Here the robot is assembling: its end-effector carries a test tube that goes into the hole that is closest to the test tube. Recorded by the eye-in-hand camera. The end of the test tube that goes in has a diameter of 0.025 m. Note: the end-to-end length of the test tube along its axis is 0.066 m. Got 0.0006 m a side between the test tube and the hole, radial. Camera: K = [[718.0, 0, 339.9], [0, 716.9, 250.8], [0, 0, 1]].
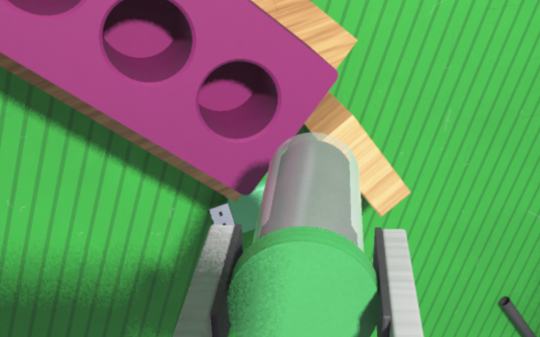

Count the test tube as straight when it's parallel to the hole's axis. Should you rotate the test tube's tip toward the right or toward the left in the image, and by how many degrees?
Toward the left, 19°
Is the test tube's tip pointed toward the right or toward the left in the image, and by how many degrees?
Toward the right, 19°
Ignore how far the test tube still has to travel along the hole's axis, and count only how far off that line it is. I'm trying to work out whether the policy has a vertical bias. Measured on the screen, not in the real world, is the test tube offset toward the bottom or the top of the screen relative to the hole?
Bottom
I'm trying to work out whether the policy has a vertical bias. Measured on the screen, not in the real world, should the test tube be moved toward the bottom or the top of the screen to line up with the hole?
Top
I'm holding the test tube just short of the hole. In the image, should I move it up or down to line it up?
up
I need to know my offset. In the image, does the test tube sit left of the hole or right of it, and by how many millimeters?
Right of it, 9.5 mm
